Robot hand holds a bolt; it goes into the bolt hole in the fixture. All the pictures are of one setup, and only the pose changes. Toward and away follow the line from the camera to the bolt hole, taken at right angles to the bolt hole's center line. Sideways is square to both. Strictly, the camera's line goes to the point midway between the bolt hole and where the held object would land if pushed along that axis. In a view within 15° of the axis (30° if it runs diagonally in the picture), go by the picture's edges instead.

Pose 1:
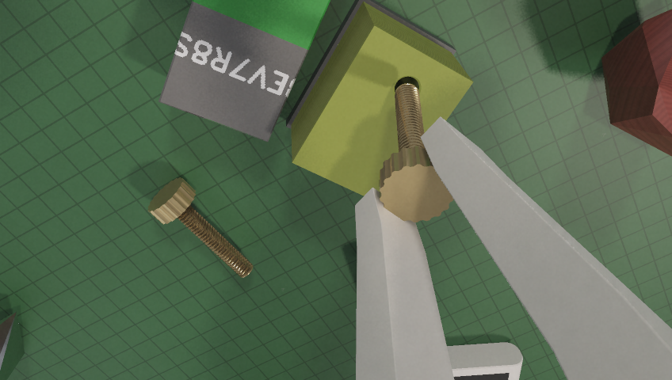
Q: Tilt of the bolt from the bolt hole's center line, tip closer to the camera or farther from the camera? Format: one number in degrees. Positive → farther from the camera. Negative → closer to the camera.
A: -4
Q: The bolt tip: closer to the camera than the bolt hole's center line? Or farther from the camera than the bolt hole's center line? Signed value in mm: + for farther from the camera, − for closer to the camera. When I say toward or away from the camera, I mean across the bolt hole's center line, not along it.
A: -2.0
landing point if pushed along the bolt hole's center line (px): [402, 85]
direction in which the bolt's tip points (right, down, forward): [0.04, -0.63, 0.78]

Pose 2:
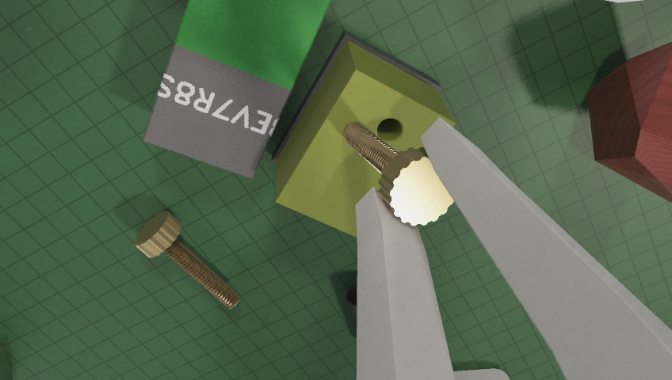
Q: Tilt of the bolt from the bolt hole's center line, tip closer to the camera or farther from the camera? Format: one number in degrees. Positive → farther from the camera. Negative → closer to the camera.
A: +3
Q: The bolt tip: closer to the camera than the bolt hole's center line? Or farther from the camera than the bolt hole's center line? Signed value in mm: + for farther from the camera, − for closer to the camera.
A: -3.6
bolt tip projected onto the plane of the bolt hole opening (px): [354, 131]
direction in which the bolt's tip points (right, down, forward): [-0.32, -0.37, 0.87]

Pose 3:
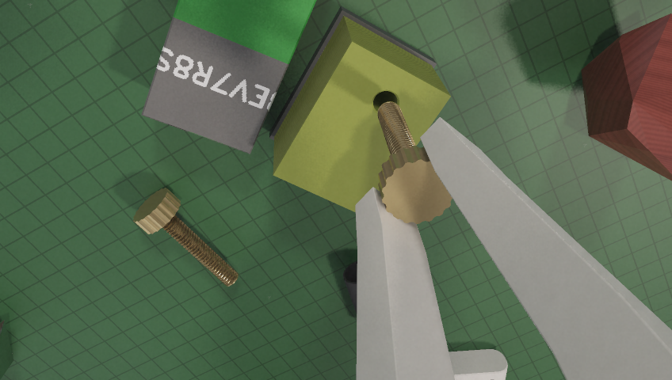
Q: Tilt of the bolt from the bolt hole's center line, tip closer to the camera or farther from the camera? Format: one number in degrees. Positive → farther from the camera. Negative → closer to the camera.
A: 0
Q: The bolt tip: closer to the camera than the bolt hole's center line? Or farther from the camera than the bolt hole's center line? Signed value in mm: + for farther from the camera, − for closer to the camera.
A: 0.0
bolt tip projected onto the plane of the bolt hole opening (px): [385, 103]
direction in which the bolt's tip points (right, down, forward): [-0.07, -0.51, 0.86]

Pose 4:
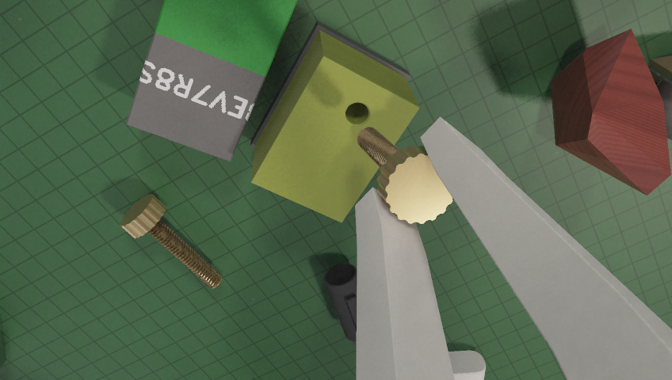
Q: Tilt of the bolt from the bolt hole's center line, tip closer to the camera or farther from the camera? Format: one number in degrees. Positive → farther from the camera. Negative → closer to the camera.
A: +8
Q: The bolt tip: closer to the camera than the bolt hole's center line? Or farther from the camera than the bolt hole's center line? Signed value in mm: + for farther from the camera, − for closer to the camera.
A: +1.8
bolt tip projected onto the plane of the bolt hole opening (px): [362, 117]
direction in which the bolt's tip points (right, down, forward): [-0.22, -0.33, 0.92]

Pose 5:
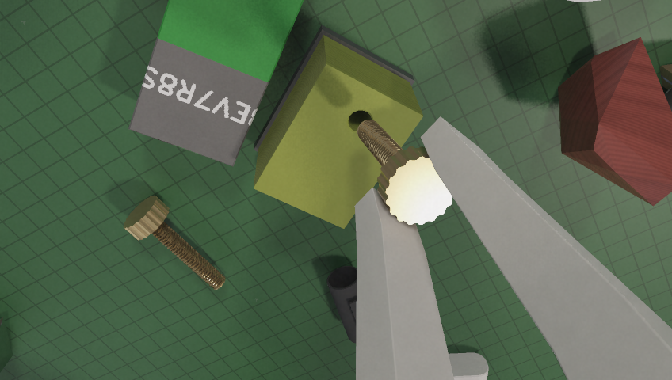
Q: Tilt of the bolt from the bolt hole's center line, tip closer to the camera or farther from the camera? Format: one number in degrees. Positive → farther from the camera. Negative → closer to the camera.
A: +6
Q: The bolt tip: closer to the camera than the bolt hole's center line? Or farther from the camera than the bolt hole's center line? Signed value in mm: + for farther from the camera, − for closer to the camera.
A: -2.8
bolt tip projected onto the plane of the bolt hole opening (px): [364, 113]
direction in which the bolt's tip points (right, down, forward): [-0.22, -0.39, 0.89]

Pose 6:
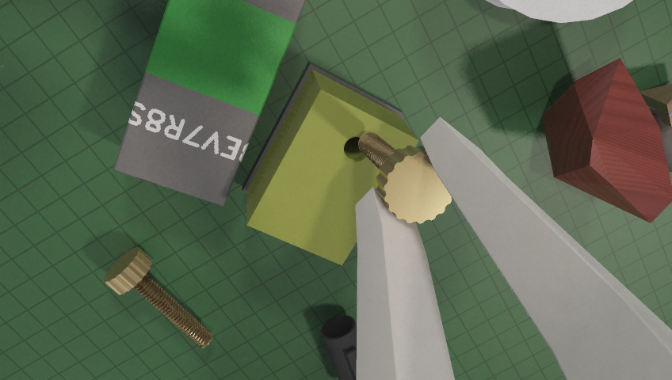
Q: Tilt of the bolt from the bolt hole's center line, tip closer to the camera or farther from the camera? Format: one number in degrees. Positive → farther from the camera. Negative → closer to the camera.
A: +3
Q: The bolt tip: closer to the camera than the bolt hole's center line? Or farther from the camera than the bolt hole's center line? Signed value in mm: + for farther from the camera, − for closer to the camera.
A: -2.1
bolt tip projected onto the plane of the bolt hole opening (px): [365, 137]
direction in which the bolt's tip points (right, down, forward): [-0.20, -0.30, 0.93]

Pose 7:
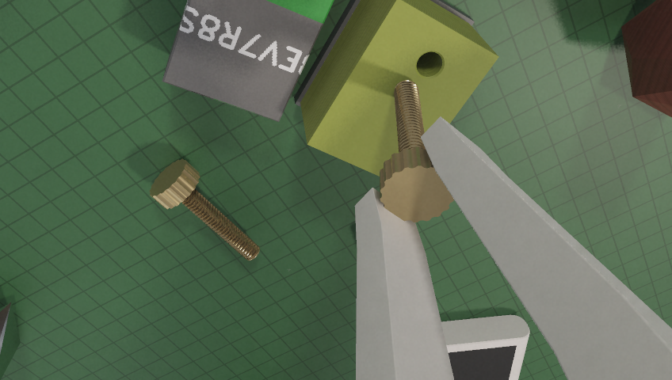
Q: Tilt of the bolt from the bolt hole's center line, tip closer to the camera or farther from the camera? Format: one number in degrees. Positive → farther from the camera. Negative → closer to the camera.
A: -1
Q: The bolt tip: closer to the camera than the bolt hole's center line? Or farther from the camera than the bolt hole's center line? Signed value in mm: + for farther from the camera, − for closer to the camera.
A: +2.9
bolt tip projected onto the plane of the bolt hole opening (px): [405, 89]
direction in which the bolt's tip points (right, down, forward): [0.03, -0.65, 0.76]
